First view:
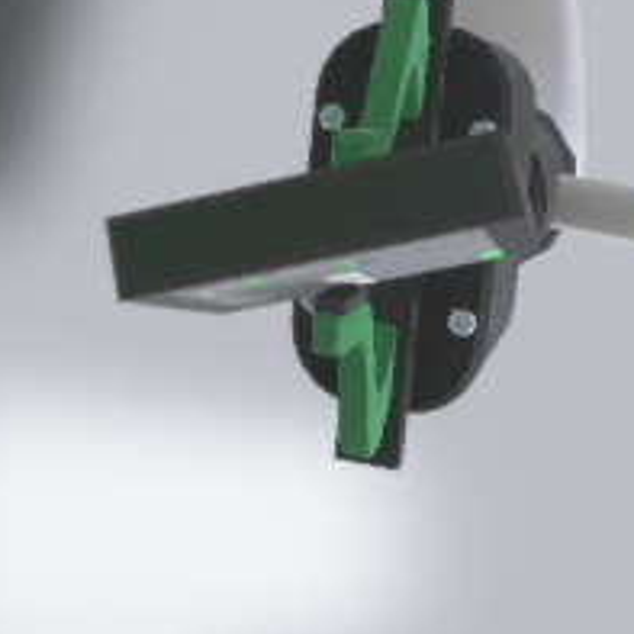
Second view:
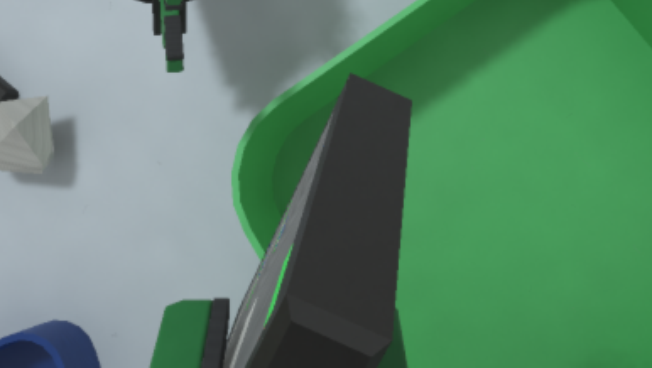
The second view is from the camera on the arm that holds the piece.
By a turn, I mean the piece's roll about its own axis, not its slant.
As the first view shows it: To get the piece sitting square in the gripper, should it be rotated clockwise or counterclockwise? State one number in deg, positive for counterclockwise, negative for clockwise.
-20
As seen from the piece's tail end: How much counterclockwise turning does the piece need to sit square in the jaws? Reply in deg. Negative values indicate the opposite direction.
20
